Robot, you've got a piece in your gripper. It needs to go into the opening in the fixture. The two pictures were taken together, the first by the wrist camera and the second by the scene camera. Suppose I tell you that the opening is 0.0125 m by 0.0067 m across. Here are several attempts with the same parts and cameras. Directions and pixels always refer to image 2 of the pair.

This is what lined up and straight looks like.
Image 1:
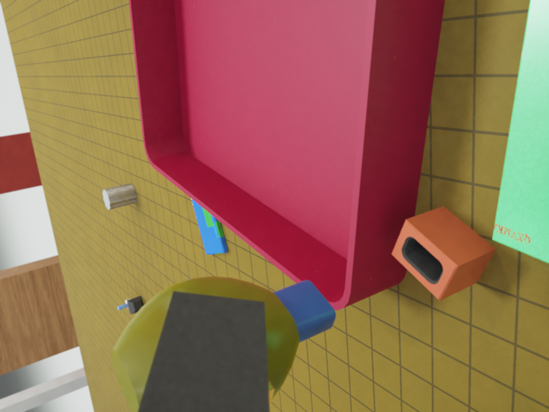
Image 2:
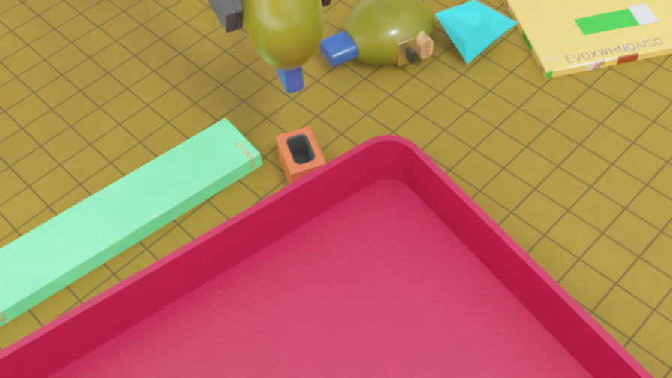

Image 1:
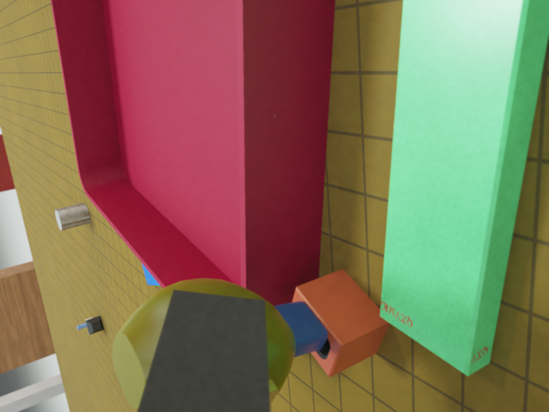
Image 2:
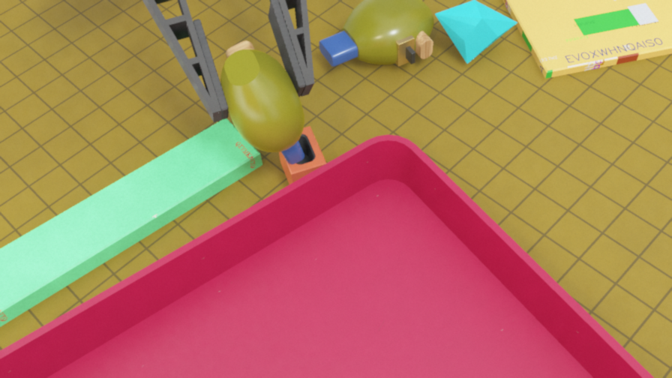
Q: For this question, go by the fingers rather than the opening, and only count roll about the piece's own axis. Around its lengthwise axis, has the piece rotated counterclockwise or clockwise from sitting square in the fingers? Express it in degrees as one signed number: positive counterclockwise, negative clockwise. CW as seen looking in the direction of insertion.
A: 0
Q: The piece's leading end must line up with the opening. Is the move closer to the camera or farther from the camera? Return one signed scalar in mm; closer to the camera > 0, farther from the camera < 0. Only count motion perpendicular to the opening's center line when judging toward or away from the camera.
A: -0.9
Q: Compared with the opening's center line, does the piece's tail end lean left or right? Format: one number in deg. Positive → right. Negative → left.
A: -14
